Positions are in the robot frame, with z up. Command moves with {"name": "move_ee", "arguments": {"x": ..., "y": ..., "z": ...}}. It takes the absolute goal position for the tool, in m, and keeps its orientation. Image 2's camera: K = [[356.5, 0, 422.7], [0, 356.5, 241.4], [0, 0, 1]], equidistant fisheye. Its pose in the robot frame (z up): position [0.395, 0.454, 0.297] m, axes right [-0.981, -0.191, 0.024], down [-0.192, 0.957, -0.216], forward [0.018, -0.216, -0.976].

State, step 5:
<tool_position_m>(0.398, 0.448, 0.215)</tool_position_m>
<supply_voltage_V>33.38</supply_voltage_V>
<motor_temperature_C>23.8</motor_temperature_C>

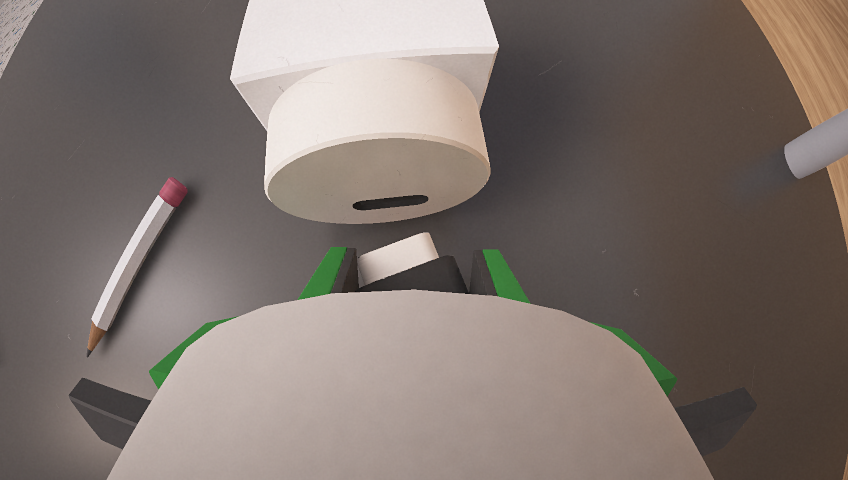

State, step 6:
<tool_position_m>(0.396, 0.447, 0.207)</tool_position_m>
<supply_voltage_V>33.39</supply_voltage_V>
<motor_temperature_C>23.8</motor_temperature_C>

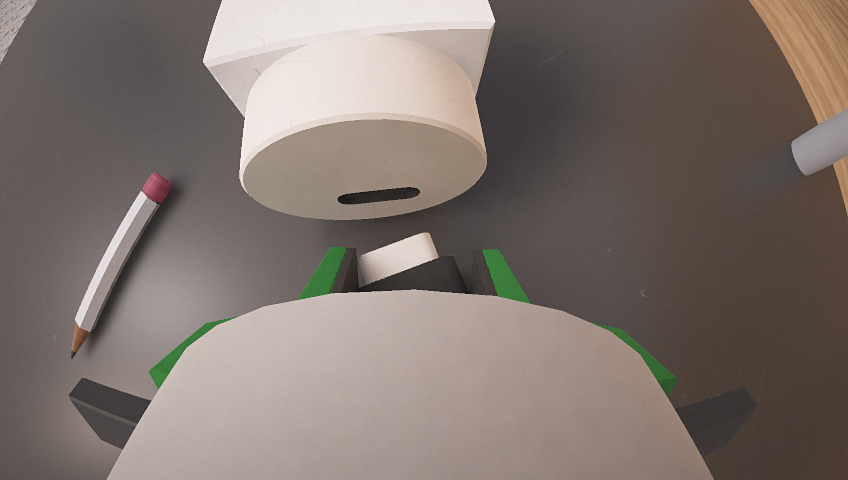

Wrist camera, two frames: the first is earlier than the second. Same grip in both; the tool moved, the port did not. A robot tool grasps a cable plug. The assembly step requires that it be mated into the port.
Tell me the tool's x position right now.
0.396
